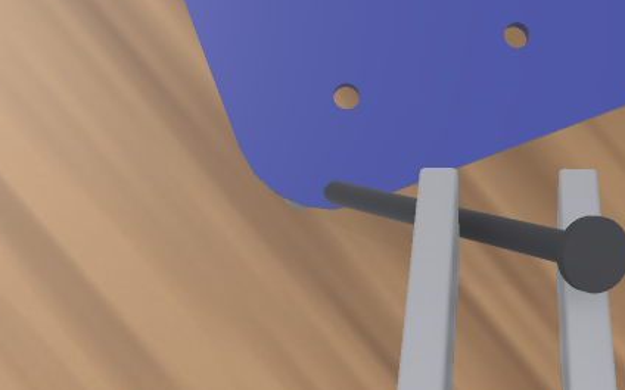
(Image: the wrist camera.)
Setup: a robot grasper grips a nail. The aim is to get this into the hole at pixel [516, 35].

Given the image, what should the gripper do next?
Swing the nail's top 18.2° left and 9.1° up in the image, pivoting on its leading end. Move the nail 22.1 mm right and 18.6 mm up in the image. Then push it straight in.

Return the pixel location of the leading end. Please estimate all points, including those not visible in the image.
(324, 189)

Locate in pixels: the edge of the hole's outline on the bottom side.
(516, 47)

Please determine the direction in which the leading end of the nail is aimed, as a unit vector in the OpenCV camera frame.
[-0.43, -0.06, 0.90]

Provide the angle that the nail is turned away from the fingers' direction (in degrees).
37.4°

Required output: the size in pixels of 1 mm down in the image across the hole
8.4

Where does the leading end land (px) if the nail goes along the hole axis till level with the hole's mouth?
(324, 190)
